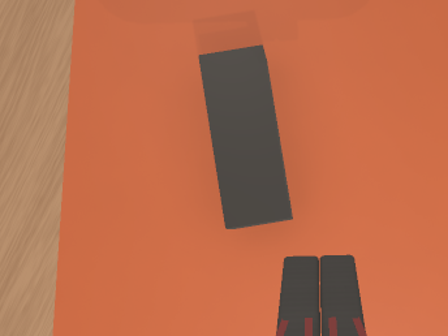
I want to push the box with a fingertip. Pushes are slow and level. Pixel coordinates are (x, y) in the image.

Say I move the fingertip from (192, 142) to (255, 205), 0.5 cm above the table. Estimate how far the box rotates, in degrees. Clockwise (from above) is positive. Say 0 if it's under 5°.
-22
